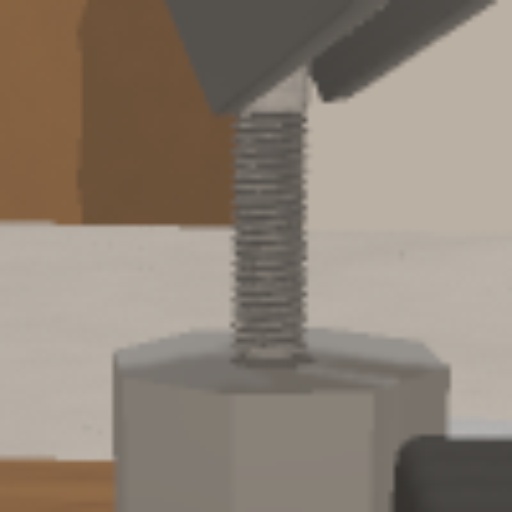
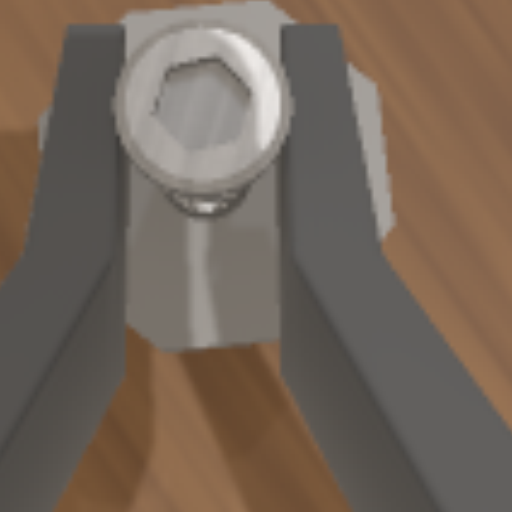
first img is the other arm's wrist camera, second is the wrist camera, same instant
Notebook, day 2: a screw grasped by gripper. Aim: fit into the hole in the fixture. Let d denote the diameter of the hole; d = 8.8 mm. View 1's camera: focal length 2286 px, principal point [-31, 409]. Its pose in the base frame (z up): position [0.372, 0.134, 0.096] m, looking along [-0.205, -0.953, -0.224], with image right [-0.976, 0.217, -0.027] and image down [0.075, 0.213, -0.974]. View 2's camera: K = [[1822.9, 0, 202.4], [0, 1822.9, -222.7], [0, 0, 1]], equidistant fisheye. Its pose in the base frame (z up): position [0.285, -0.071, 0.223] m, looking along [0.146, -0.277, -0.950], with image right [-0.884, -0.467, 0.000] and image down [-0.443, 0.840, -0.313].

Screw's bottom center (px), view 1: [268, 350]
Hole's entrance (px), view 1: [271, 360]
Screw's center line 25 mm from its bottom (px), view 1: [269, 108]
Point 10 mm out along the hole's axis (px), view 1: [272, 265]
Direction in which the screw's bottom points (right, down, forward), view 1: [0.03, 0.97, 0.23]
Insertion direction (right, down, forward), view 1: [0.03, 0.97, 0.22]
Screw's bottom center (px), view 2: [202, 171]
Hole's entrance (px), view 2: [205, 174]
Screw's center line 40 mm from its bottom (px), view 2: [202, 119]
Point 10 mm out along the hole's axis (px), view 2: [206, 163]
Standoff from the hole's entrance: 1 mm
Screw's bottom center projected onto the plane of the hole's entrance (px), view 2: [202, 173]
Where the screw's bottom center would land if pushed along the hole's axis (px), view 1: [268, 360]

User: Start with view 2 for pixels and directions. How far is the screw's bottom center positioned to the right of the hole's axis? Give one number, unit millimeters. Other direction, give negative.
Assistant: 0

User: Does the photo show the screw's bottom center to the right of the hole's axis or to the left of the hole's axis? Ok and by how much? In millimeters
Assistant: 0 mm
